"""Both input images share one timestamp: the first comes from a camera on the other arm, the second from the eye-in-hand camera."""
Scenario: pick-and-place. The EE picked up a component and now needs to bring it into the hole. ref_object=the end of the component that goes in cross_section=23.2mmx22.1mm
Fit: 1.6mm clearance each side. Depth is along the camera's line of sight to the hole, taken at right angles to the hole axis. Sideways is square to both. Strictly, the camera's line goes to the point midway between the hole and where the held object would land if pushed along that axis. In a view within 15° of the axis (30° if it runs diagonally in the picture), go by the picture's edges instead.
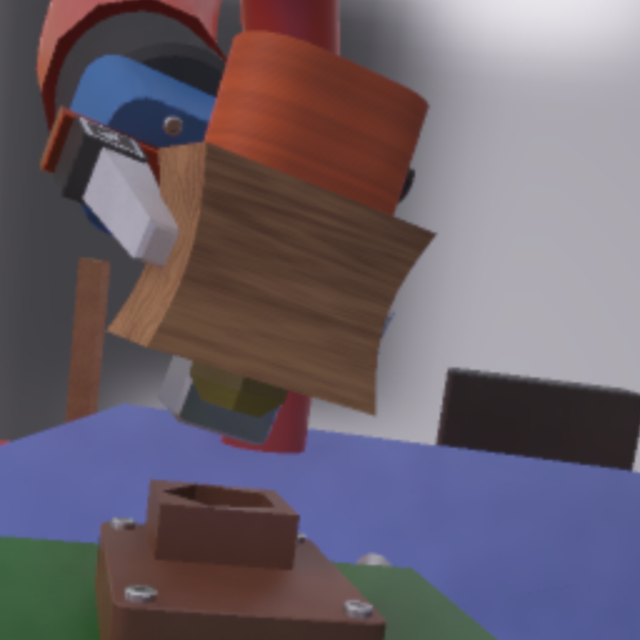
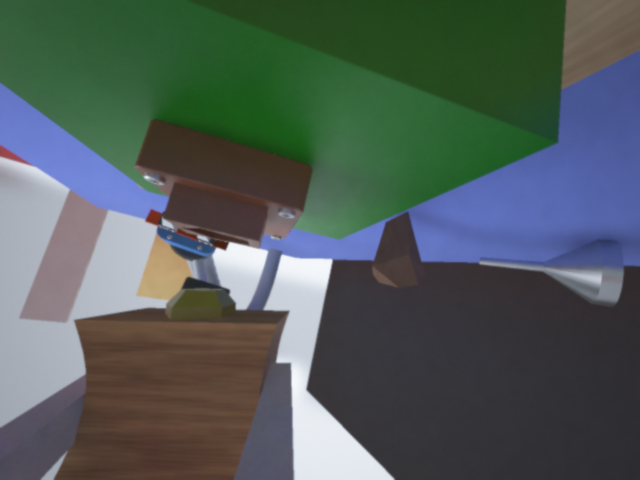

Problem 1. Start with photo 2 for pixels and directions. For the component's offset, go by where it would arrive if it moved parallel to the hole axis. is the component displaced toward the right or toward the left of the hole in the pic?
toward the left

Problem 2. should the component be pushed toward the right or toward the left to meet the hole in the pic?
toward the right

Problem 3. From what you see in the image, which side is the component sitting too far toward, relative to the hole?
The left

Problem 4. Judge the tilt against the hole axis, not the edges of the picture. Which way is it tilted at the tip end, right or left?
left

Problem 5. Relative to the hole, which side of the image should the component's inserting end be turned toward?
Right
